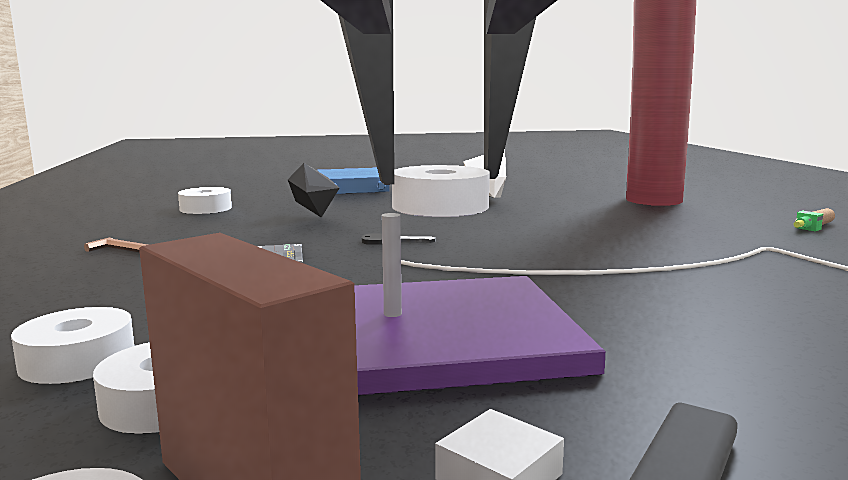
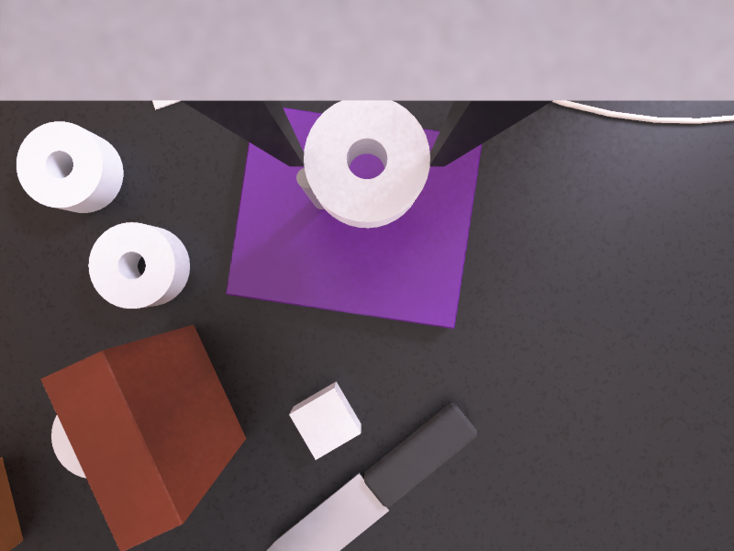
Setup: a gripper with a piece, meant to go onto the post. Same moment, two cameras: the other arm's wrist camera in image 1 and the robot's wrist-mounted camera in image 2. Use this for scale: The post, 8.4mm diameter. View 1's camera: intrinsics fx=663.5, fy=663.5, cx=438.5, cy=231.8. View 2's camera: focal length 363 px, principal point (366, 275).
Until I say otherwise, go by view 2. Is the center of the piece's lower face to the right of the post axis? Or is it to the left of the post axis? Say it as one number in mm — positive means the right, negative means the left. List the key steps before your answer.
Leading end at (366, 171), post at (306, 177)
Gap along the axis ≈ 1.8 mm
Pushed straight on, it lands at (366, 173)
Its miss has a component of 58.7 px to the right
Scale that way ≈ 2.5 px/mm
Offset = 58.7 / 2.5 = 23.5 mm
So: 23.5
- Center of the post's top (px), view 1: (391, 214)
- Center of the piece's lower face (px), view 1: (440, 206)
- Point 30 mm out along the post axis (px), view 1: (389, 147)
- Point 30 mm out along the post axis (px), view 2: (291, 152)
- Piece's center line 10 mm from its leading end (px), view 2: (366, 164)
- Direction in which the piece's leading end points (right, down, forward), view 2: [0.00, 0.00, 1.00]
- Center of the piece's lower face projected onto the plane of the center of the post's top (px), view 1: (440, 210)
